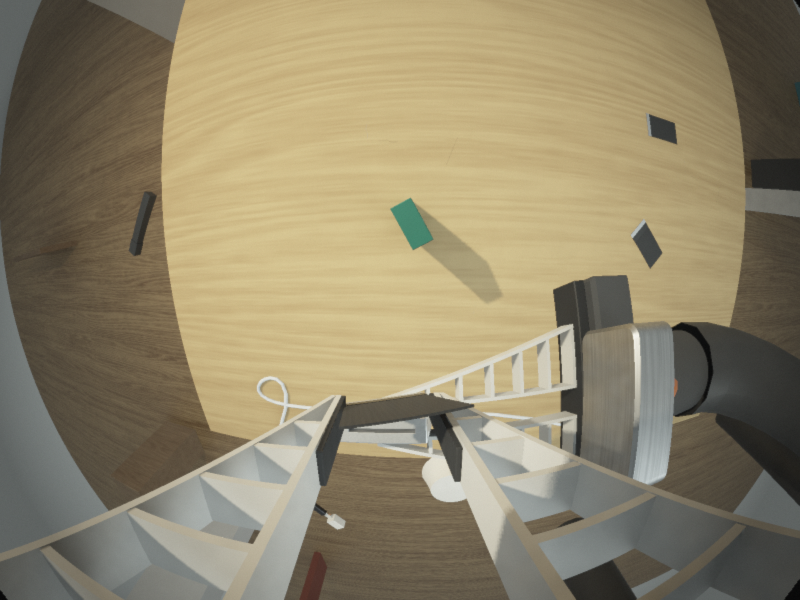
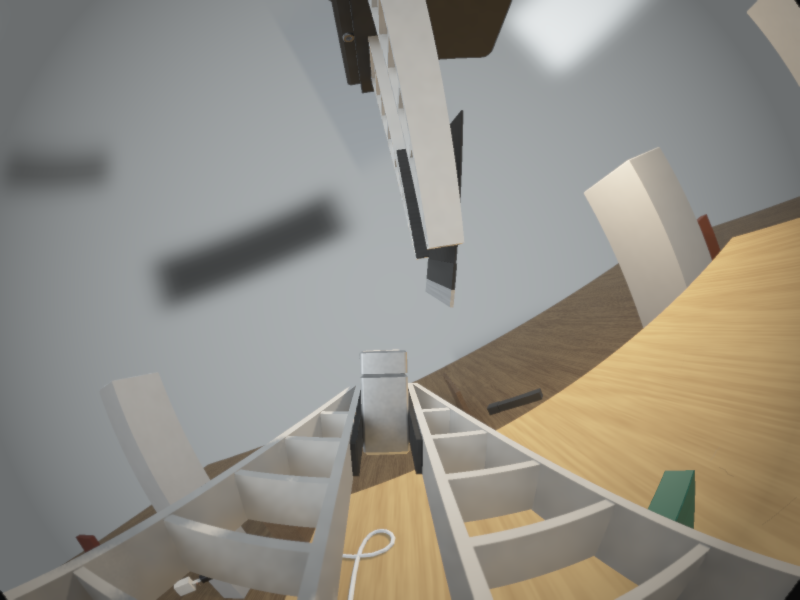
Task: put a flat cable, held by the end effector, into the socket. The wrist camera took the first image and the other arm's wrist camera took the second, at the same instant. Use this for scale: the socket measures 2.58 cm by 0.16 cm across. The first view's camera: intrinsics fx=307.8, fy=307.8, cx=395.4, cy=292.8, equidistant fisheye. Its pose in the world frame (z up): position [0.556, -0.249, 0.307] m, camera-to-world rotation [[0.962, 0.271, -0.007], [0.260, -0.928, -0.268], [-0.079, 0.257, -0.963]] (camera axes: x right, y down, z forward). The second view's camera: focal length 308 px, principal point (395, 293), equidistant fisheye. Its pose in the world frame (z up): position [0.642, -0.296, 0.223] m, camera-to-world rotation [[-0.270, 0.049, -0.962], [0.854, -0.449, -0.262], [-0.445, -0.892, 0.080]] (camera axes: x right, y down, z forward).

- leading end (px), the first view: (383, 399)
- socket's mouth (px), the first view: (380, 431)
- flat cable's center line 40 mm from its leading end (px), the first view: (403, 413)
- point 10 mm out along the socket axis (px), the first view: (374, 438)
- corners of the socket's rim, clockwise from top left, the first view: (348, 428), (414, 429), (414, 433), (348, 432)
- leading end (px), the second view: (437, 298)
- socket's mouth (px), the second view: (383, 350)
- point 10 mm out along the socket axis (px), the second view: (382, 314)
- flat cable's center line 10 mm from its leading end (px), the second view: (440, 260)
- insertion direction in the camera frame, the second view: [0.03, 0.98, -0.18]
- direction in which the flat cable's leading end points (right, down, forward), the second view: [-0.06, 0.99, 0.14]
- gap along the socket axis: 13.3 mm
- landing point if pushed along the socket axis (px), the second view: (439, 348)
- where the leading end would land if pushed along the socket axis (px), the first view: (391, 393)

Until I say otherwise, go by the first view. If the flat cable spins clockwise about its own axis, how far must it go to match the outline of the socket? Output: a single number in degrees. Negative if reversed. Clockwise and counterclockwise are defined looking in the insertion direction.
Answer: 5

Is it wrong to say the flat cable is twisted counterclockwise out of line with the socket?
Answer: No

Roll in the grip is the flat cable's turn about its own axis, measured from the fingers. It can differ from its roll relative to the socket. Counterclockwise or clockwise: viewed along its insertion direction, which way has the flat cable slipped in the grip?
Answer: It has slipped counterclockwise in the grip.

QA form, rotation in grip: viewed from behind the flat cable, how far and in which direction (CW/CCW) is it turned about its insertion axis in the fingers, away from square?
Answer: 6° CCW

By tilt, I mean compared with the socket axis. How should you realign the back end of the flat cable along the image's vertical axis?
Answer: Tilt it down

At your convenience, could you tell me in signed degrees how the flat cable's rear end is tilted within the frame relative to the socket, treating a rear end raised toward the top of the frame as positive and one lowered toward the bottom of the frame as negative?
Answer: +6°

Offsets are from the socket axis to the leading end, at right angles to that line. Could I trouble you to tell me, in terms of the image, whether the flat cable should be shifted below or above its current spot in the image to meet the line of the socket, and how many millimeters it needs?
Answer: Below, 15.0 mm

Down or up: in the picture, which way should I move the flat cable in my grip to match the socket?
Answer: down

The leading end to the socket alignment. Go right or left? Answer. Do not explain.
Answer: left

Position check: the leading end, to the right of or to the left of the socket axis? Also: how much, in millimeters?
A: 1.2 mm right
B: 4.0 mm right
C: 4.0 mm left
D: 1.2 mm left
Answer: B
